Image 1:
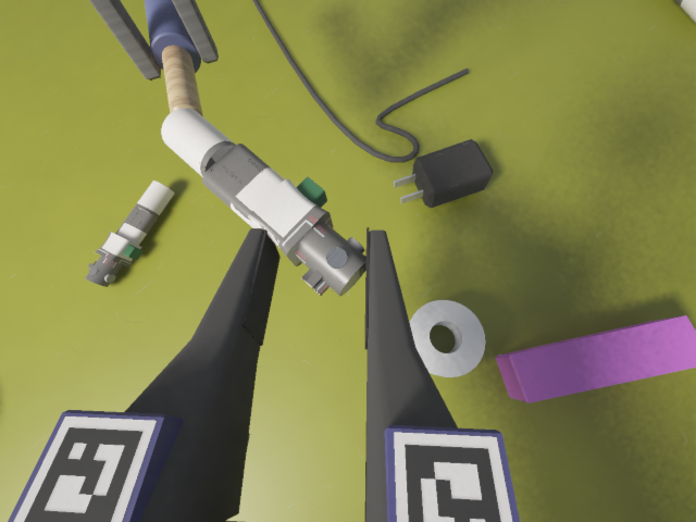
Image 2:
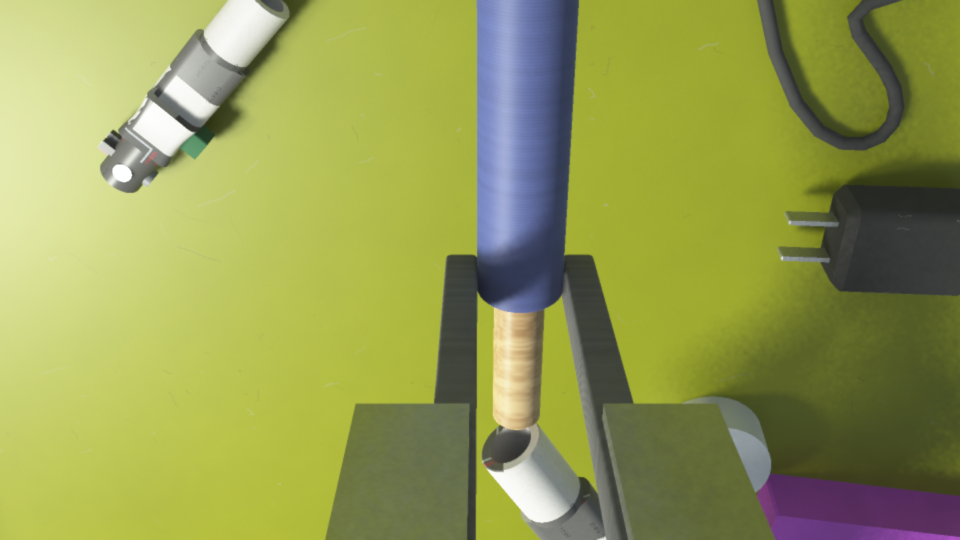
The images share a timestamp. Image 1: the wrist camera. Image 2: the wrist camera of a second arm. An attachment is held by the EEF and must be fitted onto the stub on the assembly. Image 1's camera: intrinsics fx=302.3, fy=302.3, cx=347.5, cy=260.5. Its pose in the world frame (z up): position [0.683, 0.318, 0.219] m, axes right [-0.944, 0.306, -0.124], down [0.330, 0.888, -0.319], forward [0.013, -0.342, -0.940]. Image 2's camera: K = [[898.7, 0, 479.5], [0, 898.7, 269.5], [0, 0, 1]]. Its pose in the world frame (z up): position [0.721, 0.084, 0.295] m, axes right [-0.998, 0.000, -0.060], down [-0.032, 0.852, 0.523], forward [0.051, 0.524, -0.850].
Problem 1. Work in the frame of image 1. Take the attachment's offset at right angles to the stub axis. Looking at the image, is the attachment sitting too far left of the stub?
Yes
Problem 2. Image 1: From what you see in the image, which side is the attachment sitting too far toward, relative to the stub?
The left
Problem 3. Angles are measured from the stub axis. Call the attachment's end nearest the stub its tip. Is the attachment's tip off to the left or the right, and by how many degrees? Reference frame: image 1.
The left, 29°
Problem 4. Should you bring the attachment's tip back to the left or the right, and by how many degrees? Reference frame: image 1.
The right, 29°
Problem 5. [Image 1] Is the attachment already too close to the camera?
Yes
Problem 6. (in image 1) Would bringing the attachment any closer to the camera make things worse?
Yes
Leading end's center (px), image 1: [183, 129]
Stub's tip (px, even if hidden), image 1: [187, 119]
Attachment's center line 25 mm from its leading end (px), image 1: [231, 171]
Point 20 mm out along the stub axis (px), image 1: [195, 163]
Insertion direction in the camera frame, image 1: [-0.31, -0.89, 0.34]
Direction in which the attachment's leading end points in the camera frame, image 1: [-0.74, -0.63, 0.21]
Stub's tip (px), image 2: [516, 417]
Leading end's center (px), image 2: [510, 443]
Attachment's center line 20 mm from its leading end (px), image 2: [550, 493]
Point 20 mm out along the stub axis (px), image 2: [514, 482]
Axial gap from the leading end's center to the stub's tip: 6.0 mm
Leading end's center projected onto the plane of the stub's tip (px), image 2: [510, 423]
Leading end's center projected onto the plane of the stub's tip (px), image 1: [181, 116]
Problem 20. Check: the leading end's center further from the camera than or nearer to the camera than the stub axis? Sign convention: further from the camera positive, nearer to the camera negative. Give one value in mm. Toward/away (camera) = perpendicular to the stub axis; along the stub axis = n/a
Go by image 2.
-1.9
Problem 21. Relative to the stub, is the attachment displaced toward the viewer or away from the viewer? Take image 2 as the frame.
Toward the viewer
